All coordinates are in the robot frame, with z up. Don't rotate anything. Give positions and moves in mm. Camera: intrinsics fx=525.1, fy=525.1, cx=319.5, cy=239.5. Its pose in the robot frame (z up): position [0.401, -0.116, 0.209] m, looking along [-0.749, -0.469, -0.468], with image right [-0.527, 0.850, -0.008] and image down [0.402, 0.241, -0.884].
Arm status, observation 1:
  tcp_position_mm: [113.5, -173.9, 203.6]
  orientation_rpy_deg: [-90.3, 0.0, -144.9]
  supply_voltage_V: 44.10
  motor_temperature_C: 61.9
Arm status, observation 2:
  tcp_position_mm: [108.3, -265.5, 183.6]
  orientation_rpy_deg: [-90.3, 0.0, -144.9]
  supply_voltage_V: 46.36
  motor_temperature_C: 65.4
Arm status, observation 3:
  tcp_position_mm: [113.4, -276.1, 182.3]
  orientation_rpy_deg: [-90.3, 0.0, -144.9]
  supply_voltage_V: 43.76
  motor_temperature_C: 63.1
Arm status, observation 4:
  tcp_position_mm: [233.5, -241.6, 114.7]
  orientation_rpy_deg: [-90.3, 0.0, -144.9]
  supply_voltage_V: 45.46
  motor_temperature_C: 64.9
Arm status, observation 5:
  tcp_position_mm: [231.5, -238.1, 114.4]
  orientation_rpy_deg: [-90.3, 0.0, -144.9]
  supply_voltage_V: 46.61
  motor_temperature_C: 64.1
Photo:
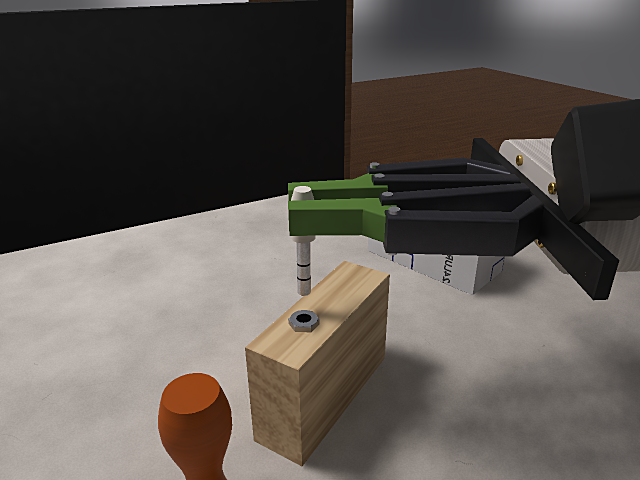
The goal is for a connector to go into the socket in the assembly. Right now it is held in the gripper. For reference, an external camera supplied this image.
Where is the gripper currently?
[231.5, -238.1, 114.4]

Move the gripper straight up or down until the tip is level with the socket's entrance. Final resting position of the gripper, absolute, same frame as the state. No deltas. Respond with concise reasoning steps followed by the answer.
Now at [231.5, -238.1, 114.4]
Move by [0.0, 0.0, -7.7]
x: 231.5 + 0.0 = 231.5
y: -238.1 + 0.0 = -238.1
z: 114.4 - 7.7 = 106.7
Answer: [231.5, -238.1, 106.7]

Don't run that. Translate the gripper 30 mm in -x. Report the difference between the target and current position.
[-30.0, 0.0, 0.0]
